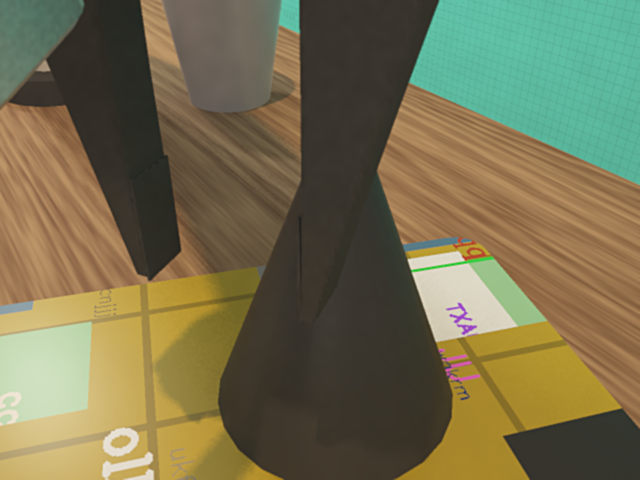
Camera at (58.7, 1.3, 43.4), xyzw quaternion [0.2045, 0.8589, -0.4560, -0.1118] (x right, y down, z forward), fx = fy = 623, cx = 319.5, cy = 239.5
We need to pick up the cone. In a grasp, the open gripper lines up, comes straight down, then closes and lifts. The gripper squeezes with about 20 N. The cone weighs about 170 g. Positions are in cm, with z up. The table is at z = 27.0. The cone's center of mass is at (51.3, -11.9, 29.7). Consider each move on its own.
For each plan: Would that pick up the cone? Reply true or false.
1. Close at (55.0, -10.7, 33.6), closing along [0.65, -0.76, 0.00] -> false
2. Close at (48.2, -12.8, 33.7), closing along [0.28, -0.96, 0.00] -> false
